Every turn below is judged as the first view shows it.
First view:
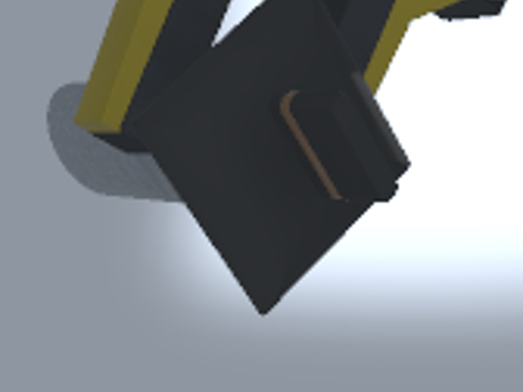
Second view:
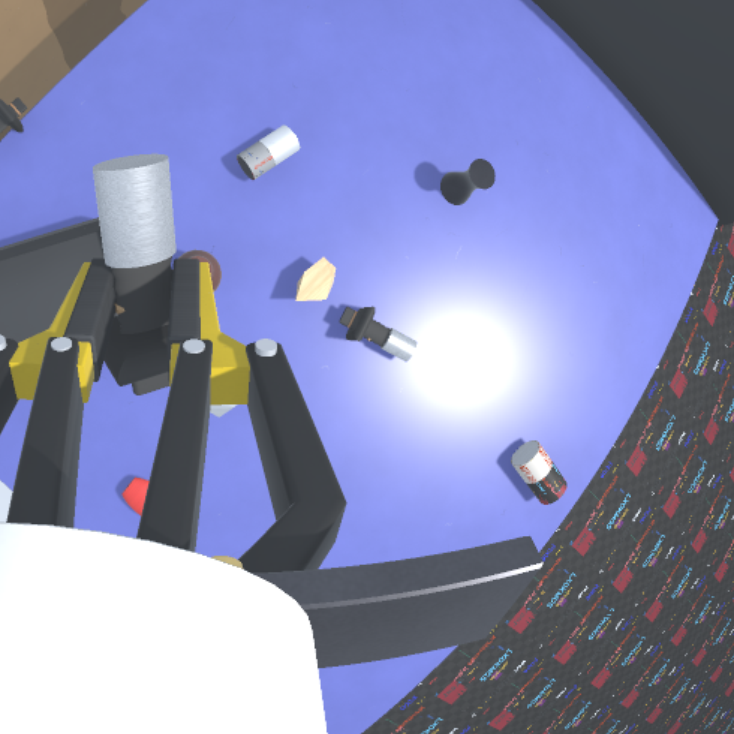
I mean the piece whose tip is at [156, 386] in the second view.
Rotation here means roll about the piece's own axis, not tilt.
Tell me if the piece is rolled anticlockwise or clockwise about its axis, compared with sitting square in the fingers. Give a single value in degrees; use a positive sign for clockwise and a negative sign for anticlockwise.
+25.7
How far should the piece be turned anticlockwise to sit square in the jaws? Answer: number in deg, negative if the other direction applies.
+25.7
